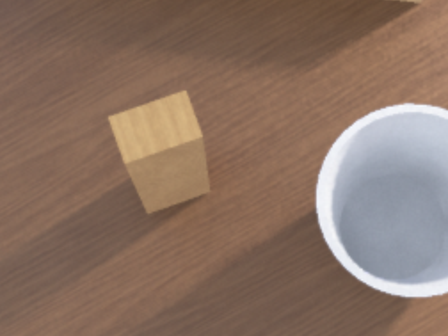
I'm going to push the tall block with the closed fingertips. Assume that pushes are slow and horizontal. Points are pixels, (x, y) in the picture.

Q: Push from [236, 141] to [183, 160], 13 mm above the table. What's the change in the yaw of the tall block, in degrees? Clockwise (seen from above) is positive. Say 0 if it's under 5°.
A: -23
